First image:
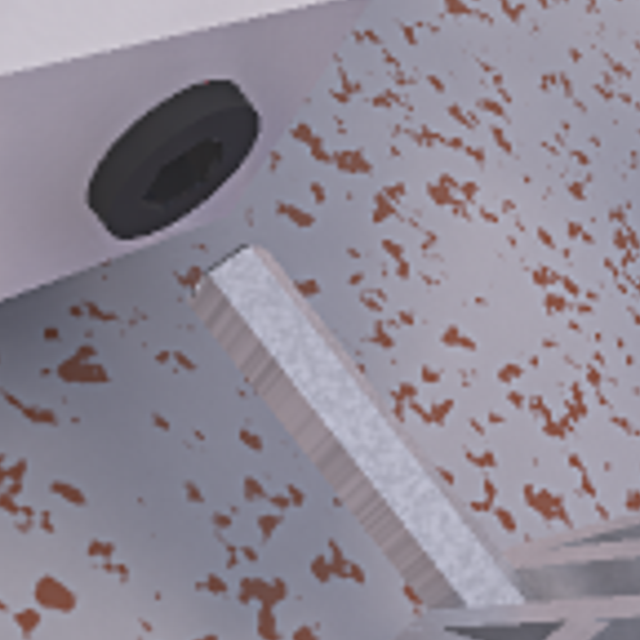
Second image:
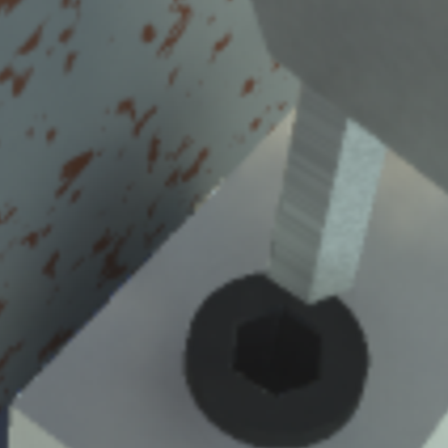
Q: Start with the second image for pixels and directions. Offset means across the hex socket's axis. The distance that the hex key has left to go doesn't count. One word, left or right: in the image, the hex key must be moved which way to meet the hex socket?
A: left
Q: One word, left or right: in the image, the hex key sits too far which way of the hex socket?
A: right
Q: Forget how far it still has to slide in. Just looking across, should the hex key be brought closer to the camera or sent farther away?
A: closer
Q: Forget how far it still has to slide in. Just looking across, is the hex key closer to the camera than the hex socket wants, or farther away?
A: farther away
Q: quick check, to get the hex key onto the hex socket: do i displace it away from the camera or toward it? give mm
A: toward the camera, 2.6 mm
